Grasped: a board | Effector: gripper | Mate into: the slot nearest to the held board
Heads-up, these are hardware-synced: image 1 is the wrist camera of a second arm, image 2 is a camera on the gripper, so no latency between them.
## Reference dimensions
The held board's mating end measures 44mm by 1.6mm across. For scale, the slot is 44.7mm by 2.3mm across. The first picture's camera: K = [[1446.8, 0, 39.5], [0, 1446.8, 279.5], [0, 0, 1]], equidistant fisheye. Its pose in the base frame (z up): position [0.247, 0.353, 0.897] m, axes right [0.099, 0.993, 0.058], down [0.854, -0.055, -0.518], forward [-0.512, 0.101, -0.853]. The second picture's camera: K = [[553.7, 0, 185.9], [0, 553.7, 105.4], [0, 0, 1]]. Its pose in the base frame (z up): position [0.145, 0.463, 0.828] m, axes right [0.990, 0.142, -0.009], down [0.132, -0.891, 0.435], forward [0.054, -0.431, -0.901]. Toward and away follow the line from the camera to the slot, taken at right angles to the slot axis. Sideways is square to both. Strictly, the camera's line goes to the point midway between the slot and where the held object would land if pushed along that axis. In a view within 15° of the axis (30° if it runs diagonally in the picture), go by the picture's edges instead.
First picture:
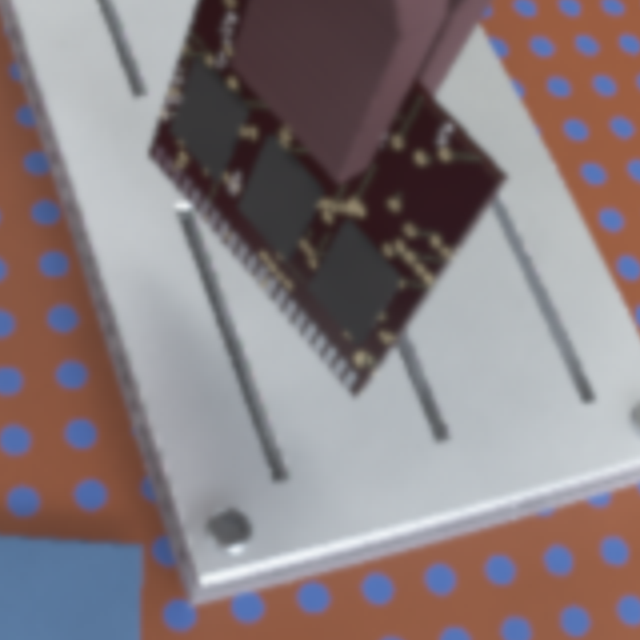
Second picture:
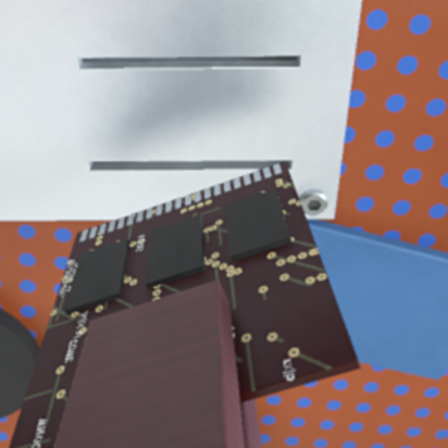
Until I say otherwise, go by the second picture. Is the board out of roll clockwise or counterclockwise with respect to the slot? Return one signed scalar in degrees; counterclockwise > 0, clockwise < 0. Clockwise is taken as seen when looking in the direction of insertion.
21
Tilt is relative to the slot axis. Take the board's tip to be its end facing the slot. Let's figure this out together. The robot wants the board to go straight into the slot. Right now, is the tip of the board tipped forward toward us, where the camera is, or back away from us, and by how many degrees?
Back away from us, 4 degrees.
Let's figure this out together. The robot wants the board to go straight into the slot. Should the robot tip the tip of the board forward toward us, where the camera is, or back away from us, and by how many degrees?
Forward toward us, 4 degrees.
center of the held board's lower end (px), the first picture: (251, 270)
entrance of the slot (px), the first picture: (231, 337)
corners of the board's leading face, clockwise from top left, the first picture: (147, 156), (156, 152), (361, 391), (352, 397)
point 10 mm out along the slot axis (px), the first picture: (243, 300)
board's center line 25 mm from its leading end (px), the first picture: (305, 158)
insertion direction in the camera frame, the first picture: [-0.06, 0.52, 0.85]
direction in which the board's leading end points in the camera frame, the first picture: [-0.13, 0.52, 0.84]
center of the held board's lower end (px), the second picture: (180, 200)
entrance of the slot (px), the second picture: (190, 166)
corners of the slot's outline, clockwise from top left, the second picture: (88, 162), (292, 160), (291, 169), (89, 171)
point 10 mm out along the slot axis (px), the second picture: (190, 192)
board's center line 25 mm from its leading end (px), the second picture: (178, 285)
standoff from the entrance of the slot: 14.3 mm
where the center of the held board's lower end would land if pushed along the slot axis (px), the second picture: (181, 162)
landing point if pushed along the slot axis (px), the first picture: (233, 324)
